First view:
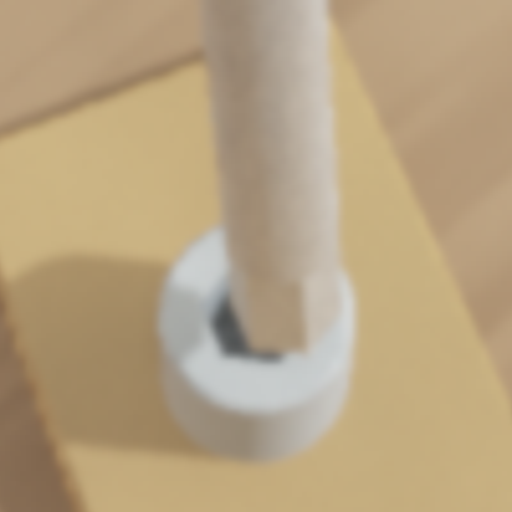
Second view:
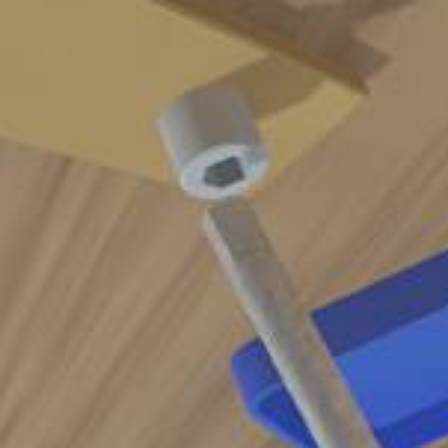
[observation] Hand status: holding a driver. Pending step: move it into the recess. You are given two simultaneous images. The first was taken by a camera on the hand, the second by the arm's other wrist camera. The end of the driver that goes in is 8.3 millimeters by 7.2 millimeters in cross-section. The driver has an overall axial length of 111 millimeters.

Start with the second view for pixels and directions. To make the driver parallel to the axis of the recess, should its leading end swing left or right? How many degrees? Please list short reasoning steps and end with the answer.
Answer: Leading end at [222, 207]
30 mm back along its center line: [311, 376]
If it were straight, that would be at [289, 376]
The difference has a component of 20.6 px right
At about 6.57 px/mm, that's 20.6 / 6.57 = 3.1 mm
Its rear end leans asin(3.1 / 30) = 6° that way, so its leading end points left
Final answer: Right, 6 degrees
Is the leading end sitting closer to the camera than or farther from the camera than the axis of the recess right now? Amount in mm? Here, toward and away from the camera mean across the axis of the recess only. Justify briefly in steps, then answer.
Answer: The second view: leading end at [222, 207], recess at [226, 172]
The first view: leading end at [287, 311], recess at [257, 311]
Let g be the gap along the axis, d the offset away from the second view's camera, and s the offset to the right in the second view
s ≈ -2.7 mm
In the second view it looks 4.7 mm out along the axis: 0.86 g + 0.52 d = 4.7
In the first view it looks 0.1 mm out along the axis: 0.37 g + 0.91 d + 0.18 s = 0.1
Solving: g = 6.7 mm, d = -2.1 mm
Final answer: Closer, 2.1 mm
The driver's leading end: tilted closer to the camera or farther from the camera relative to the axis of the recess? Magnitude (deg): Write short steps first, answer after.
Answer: If it were straight, the driver would be seen about 60° from end-on
It's seen about 70° from end-on
Its rear end leans 70 - 60 = 10° farther from the camera, so its leading end points closer to the camera
Final answer: Closer, 10 degrees
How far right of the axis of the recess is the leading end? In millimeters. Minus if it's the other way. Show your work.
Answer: Leading end at [222, 207], recess at [226, 172]
Gap along the axis ≈ 6.7 mm
Pushed straight in, it lands at [207, 171]
Its miss has a component of 16.9 px left
Scale that way ≈ 6.33 px/mm
Offset = 16.9 / 6.33 = 2.7 mm
Final answer: -2.7
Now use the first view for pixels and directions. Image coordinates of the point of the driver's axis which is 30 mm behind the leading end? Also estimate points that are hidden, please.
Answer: [266, 57]
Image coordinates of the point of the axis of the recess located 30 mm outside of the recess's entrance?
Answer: [262, 137]
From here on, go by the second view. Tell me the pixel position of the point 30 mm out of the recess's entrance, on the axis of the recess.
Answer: [292, 336]
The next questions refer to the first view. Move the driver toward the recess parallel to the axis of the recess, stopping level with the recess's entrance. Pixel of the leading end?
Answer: [285, 346]
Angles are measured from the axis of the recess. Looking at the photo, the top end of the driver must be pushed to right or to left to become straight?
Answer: right
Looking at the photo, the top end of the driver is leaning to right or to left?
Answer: left
